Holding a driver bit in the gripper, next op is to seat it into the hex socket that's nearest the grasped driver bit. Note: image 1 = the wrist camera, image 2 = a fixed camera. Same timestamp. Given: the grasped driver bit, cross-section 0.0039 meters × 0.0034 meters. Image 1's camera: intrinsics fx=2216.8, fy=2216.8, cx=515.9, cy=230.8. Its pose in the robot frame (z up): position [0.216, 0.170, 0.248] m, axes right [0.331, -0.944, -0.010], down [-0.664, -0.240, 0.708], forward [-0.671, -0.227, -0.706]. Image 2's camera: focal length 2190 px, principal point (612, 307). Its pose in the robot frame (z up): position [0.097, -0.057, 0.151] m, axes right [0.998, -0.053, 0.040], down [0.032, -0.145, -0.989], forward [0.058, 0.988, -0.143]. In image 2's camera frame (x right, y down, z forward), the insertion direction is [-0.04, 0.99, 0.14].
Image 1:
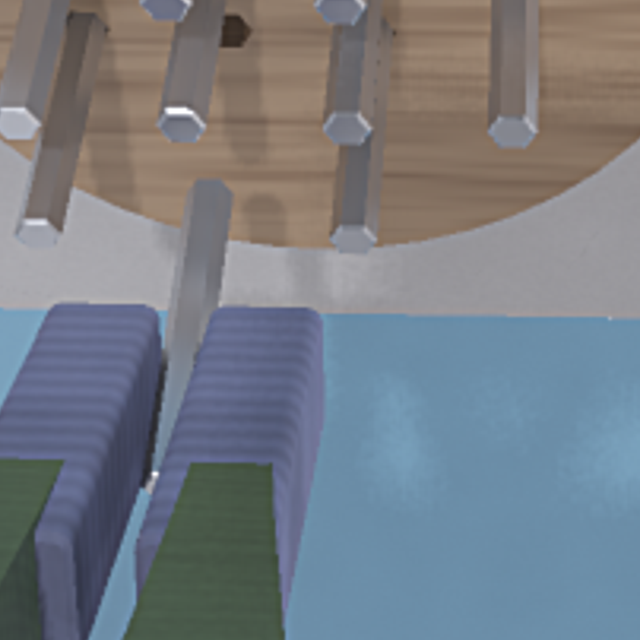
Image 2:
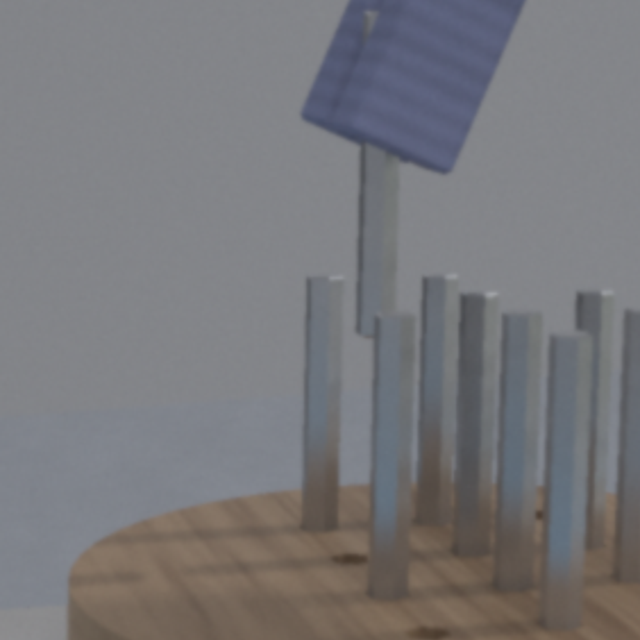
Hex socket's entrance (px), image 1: (228, 30)
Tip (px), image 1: (210, 191)
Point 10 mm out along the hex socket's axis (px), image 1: (216, 104)
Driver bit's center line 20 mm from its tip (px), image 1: (183, 374)
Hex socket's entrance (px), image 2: (351, 559)
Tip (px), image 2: (375, 335)
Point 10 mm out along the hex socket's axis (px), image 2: (354, 459)
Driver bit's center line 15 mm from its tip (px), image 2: (379, 181)
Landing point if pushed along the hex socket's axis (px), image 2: (369, 560)
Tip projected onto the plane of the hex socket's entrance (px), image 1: (237, 17)
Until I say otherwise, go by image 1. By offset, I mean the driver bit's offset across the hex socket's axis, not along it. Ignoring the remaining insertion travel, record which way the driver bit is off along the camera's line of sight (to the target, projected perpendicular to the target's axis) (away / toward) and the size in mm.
Toward, 2 mm
